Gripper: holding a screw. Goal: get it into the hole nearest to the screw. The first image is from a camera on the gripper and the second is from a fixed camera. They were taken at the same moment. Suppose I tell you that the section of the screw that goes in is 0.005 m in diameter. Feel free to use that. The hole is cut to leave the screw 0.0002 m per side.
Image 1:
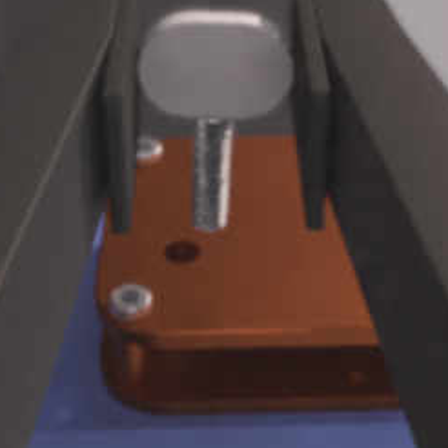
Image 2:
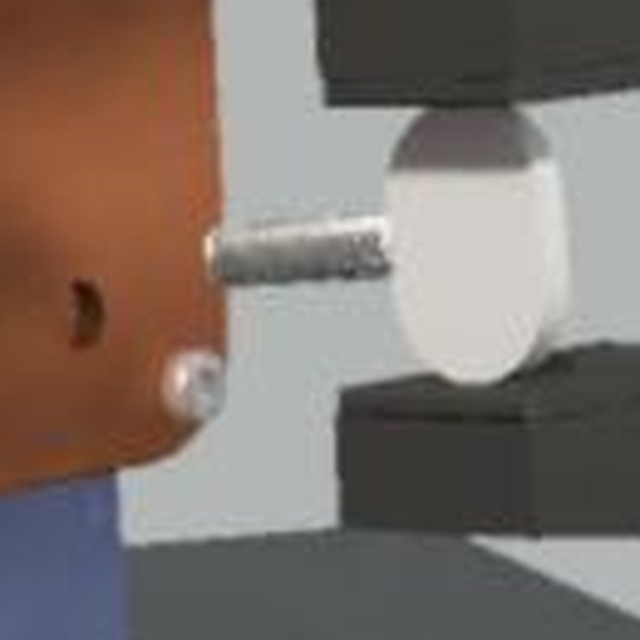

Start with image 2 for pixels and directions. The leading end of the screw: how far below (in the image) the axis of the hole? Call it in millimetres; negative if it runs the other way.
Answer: -4.7
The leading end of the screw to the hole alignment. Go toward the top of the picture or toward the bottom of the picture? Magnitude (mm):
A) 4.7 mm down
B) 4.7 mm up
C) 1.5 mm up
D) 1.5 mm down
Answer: A
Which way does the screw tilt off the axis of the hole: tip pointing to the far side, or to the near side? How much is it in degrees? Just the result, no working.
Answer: far side, 1°
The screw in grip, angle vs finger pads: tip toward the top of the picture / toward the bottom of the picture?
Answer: down
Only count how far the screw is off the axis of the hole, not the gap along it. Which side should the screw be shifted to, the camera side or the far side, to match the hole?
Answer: The camera side, 5.3 mm.
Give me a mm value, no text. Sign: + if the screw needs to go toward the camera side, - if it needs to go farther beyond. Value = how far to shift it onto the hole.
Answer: 5.3
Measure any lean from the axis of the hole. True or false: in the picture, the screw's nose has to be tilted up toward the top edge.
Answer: True
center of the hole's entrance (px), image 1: (181, 251)
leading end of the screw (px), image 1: (208, 221)
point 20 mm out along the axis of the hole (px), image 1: (177, 138)
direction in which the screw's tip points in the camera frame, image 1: [-0.06, 0.88, 0.46]
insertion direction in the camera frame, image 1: [0.00, 0.88, 0.47]
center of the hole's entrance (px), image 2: (80, 316)
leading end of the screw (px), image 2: (225, 255)
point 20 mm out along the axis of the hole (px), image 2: (277, 321)
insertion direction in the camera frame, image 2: [-0.70, -0.11, 0.71]
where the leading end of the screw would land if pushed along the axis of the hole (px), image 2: (130, 254)
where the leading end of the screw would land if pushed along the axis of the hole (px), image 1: (209, 277)
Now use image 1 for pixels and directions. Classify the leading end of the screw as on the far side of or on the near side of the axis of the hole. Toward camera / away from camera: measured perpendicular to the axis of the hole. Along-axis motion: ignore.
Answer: near side
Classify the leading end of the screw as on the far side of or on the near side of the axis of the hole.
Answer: near side
